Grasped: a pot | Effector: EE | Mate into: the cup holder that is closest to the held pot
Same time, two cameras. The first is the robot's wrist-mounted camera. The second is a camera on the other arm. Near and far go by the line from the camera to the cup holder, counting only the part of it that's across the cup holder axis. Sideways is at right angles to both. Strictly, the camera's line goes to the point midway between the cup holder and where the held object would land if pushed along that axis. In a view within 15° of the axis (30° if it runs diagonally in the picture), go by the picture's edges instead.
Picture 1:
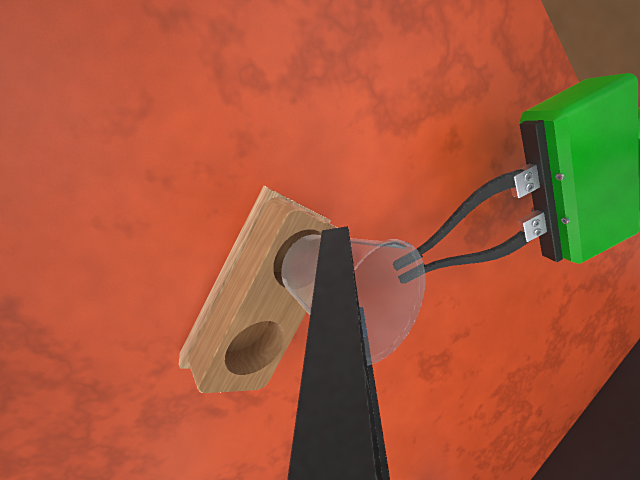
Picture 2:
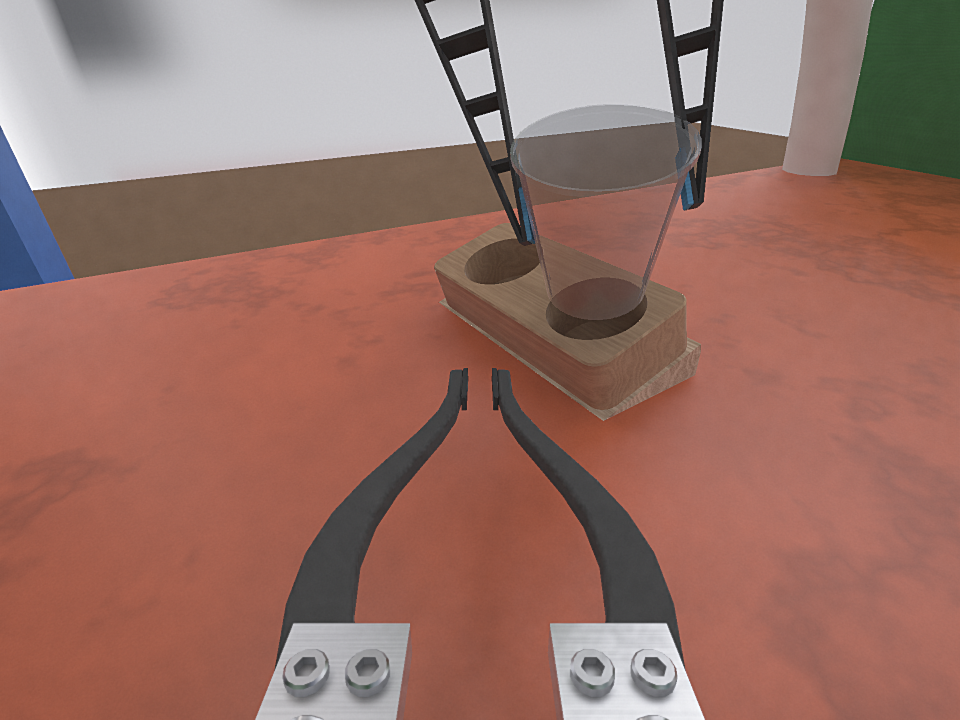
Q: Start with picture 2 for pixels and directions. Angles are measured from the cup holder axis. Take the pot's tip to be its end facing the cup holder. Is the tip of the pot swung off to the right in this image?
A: No.
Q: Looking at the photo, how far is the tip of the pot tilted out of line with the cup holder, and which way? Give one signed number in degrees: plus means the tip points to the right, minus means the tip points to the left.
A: -8.4°
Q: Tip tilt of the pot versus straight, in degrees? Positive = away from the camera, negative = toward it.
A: +5.3°
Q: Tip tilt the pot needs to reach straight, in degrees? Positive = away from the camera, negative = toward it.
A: -5.3°
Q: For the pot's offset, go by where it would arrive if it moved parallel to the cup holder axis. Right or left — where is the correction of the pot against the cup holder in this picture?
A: Left
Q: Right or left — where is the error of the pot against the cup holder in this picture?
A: Right
